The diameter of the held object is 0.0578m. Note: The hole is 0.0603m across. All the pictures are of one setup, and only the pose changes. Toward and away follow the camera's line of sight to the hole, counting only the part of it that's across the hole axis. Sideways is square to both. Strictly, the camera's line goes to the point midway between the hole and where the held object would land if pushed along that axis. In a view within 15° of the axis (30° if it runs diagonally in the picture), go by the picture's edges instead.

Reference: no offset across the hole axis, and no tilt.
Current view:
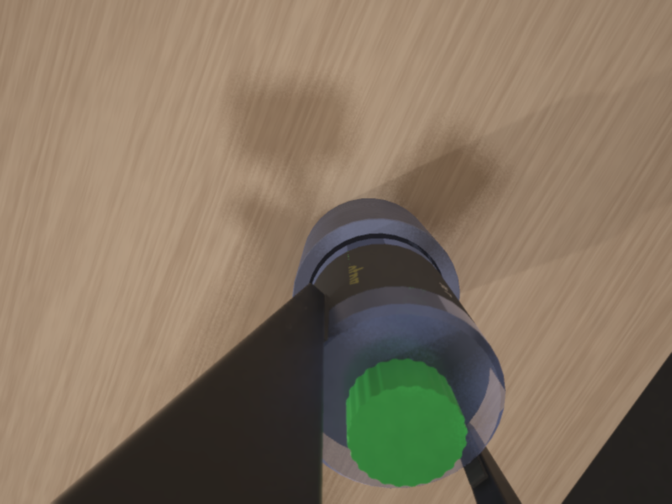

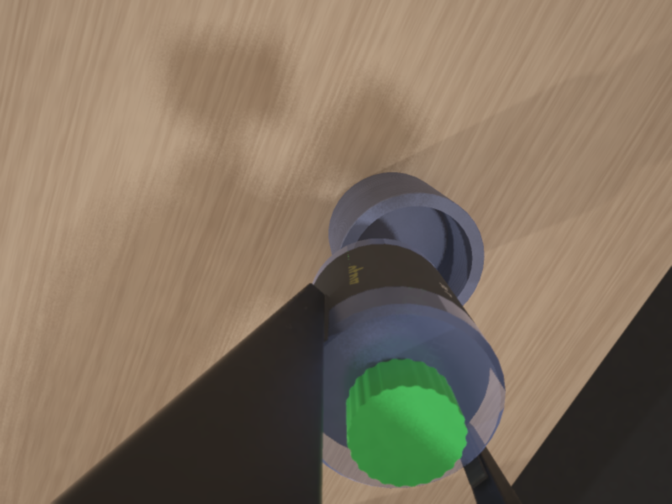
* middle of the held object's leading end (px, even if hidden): (376, 302)
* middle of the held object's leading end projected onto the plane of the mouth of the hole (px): (367, 279)
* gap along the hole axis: 23.9 mm
